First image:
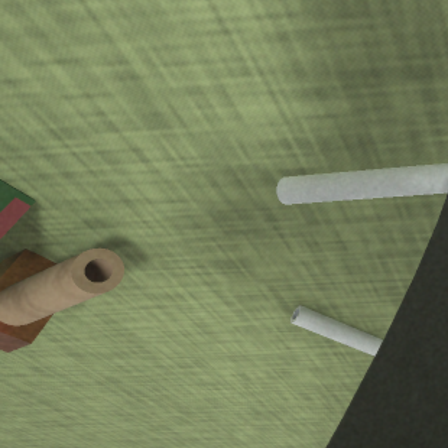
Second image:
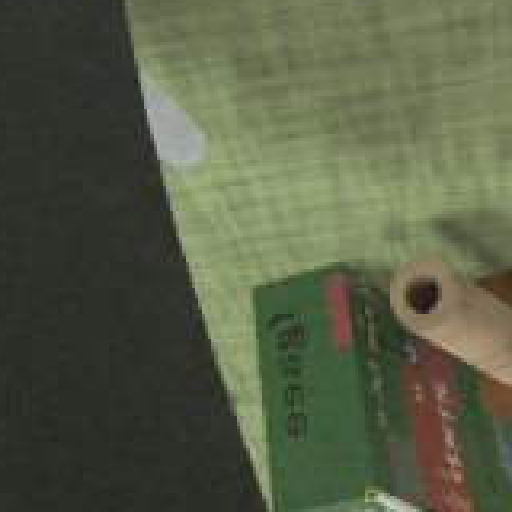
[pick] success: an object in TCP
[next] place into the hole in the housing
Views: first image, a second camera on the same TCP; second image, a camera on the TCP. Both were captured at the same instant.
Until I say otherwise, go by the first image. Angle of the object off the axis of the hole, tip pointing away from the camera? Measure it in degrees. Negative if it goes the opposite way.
-4
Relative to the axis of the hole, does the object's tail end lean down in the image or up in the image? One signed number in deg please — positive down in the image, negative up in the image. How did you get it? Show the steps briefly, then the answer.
Tip at (286, 190)
30 mm back along its center line: (401, 181)
If it were straight, that would be at (385, 147)
The difference has a component of 37.4 px down in the image
At about 4.46 px/mm, that's 37.4 / 4.46 = 8.4 mm
Its tail end leans asin(8.4 / 30) = 16° that way, so its tip points up in the image
So: 16
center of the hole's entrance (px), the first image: (98, 270)
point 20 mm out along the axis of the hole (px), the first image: (143, 251)
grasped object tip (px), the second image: (184, 145)
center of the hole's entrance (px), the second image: (422, 293)
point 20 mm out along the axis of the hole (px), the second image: (367, 259)
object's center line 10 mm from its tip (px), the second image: (159, 121)
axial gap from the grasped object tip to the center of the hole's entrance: 73.4 mm
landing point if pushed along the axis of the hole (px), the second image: (423, 293)
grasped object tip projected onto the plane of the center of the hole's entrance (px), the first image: (99, 271)
